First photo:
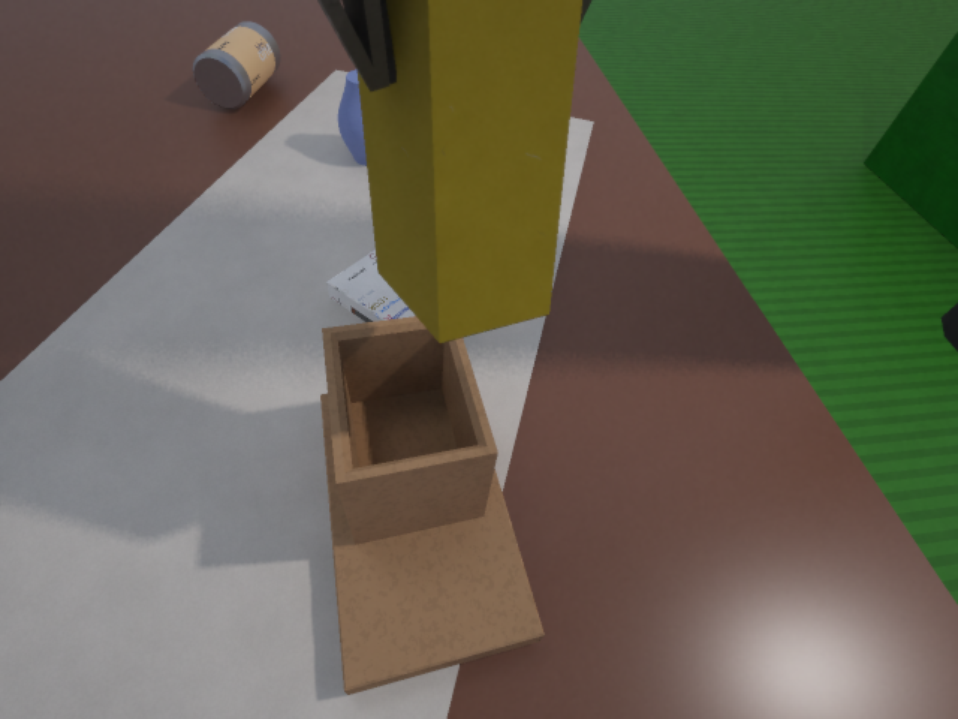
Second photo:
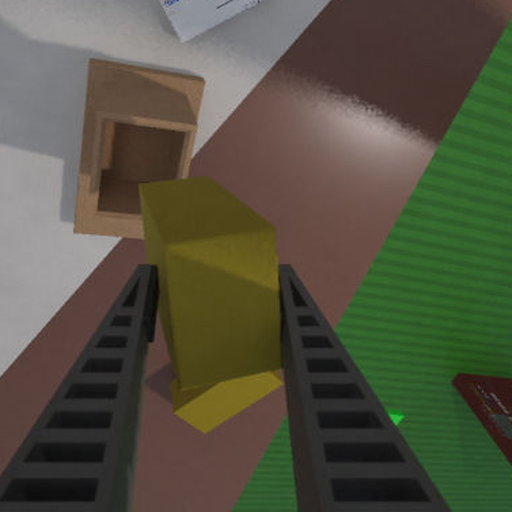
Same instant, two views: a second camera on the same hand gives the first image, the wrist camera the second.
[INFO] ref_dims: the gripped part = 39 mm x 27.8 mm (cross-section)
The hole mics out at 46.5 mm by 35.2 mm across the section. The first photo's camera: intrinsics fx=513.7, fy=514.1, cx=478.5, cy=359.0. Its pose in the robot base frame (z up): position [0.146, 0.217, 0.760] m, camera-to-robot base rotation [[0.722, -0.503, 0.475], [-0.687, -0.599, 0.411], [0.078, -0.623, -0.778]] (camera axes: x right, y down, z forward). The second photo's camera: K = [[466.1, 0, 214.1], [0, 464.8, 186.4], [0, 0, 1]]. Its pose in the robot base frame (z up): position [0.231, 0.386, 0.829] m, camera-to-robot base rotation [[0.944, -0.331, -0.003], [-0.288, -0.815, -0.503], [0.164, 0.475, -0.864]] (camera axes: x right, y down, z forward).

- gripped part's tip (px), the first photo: [457, 294]
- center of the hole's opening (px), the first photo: [403, 385]
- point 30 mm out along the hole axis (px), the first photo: [399, 317]
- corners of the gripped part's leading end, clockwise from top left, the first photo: [380, 275], [470, 257], [545, 315], [440, 343]
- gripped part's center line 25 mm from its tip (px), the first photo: [457, 191]
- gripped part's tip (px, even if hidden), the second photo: [177, 226]
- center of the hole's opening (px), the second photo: [140, 174]
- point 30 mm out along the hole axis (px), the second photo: [142, 207]
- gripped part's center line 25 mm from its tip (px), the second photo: [189, 245]
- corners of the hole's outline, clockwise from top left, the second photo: [106, 122], [186, 133], [169, 219], [96, 213]
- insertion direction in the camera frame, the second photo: [-0.16, -0.48, 0.86]
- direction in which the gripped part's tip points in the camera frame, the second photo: [-0.23, -0.19, 0.95]
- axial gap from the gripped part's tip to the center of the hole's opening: 0.0383 m
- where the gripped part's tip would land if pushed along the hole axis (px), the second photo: [170, 182]
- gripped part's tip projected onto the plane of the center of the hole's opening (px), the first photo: [452, 384]

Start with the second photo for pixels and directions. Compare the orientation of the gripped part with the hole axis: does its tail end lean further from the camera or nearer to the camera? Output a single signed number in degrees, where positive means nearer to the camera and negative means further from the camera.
17

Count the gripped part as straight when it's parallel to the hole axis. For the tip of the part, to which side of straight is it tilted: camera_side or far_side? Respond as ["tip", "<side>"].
["tip", "far_side"]

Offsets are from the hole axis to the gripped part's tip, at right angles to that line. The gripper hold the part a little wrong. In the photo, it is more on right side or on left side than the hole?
Right side

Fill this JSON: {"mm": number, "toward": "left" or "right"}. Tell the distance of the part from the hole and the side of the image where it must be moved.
{"mm": 13.4, "toward": "left"}

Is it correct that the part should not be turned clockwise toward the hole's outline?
No

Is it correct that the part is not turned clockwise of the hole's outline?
Yes

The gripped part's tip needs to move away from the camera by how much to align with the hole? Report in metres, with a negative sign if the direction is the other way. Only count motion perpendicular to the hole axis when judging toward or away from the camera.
-0.0060

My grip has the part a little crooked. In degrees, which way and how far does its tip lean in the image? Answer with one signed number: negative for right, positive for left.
5°

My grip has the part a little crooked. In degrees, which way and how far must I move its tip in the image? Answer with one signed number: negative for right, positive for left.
-5°
